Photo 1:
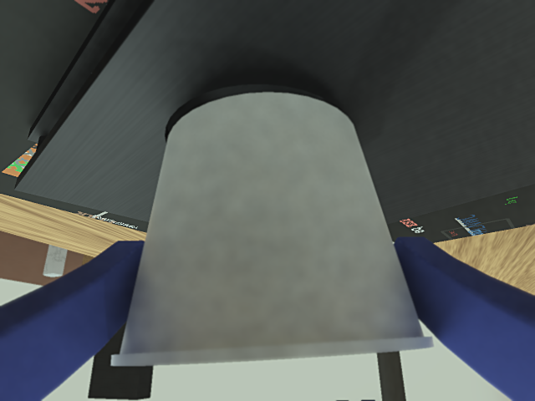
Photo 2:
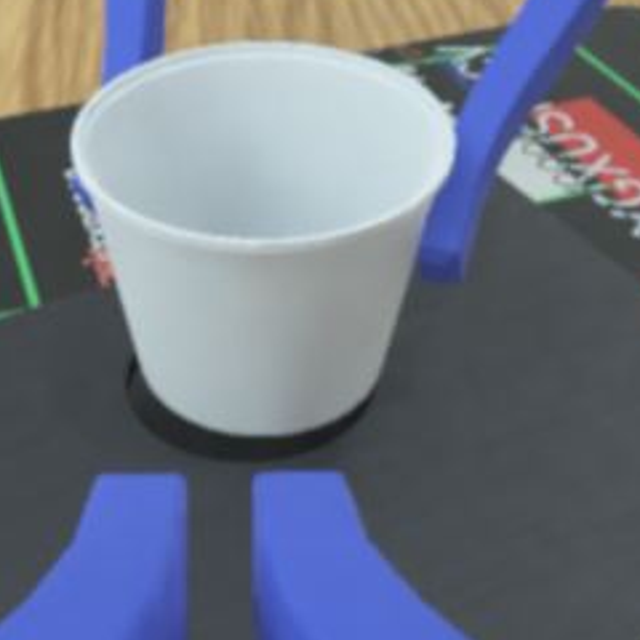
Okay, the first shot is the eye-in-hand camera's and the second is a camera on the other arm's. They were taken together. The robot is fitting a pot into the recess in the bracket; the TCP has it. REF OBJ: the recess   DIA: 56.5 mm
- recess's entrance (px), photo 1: [259, 146]
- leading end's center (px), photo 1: [262, 151]
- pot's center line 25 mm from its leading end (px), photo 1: [267, 232]
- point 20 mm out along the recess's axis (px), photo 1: [259, 206]
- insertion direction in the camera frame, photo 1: [-0.01, -0.93, 0.37]
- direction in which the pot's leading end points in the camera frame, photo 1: [-0.05, -0.94, 0.34]
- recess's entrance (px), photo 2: [250, 373]
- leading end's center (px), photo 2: [261, 349]
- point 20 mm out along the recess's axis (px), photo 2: [247, 302]
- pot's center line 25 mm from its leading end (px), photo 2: [261, 259]
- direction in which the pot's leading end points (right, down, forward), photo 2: [0.02, 0.73, 0.68]
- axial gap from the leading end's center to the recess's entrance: 4.1 mm
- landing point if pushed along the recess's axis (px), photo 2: [261, 363]
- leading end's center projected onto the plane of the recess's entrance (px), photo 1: [262, 139]

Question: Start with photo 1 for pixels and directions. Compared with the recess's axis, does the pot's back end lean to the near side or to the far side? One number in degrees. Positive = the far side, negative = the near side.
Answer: 1

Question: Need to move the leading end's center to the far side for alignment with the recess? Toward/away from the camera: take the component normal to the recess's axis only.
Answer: yes

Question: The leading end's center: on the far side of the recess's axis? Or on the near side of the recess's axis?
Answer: near side

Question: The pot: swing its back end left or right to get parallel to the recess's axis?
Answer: left
